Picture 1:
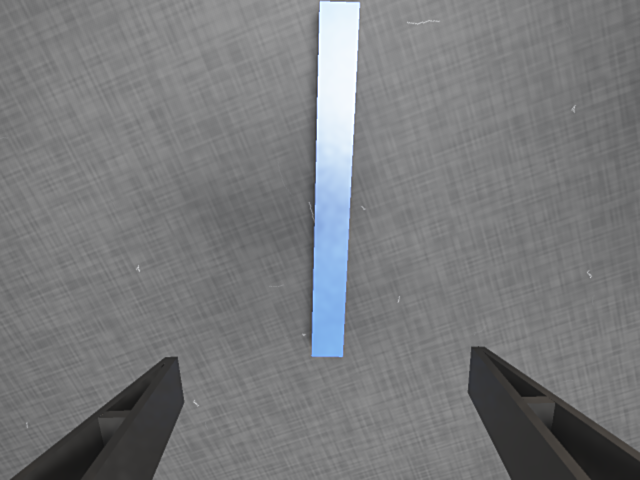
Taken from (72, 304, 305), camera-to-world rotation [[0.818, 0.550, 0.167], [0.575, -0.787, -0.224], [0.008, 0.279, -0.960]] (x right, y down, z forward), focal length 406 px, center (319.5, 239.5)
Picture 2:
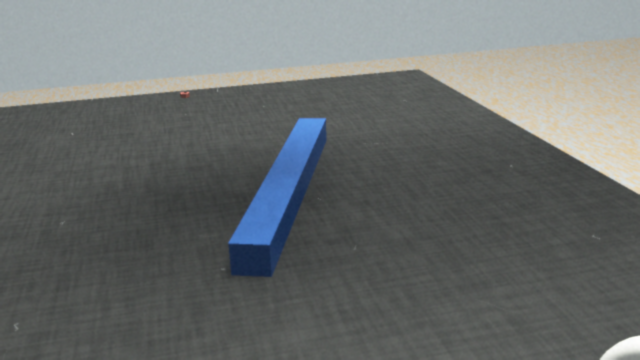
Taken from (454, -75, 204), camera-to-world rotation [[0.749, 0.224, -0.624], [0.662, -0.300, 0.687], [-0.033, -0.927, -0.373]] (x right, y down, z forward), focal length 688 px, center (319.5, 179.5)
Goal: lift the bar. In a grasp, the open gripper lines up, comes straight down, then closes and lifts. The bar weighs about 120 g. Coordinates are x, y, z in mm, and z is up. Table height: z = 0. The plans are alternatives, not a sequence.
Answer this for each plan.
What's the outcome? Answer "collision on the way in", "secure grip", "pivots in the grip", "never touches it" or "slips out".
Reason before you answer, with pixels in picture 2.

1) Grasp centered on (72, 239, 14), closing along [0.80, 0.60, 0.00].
Open fingertips: (166, 176) and (286, 175)
Their height above the table: 14 mm
Way in: a finger hits the bar at (289, 170).
Answer: collision on the way in

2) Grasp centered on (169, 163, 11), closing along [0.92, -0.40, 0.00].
Open fingertips: (214, 224) and (264, 289)
Their height above the table: 11 mm
Way in: clear.
The fingers overlap it by 11 mm from their tips.
They meet a corner or a slope.
That's too steep for friction to hold.
Answer: slips out

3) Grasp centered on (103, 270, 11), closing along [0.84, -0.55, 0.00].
Open fingertips: (270, 156) and (297, 198)
Their height above the table: 11 mm
Way in: a finger hits the bar at (285, 189).
Answer: collision on the way in

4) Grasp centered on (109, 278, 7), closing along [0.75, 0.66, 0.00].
Open fingertips: (236, 180) and (356, 177)
Their height above the table: 7 mm
Way in: clear.
The fingers overlap it by 14 mm from their tips.
Width at the pads: 26 mm
Once gripped, the pads press on it about 5° from head-on.
Weight: about 120 g
Center of mass: (288, 180), 11 mm horizontally from the middle of where it's gripped
The pads can hold that.
Answer: secure grip

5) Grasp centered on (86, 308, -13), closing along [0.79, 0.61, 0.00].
Open fingertips: (246, 184) and (357, 184)
Their height above the table: -13 mm
Way in: a finger hits the table at (362, 166).
Answer: collision on the way in

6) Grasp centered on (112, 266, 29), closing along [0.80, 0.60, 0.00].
Open fingertips: (225, 158) and (349, 157)
Their height above the table: 29 mm
Way in: clear.
Between the pads: nothing. They close 7 mm short of it.
Answer: never touches it

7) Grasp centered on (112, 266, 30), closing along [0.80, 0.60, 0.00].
Open fingertips: (225, 157) and (349, 156)
Their height above the table: 30 mm
Way in: clear.
Between the pads: nothing. They close 8 mm short of it.
Answer: never touches it
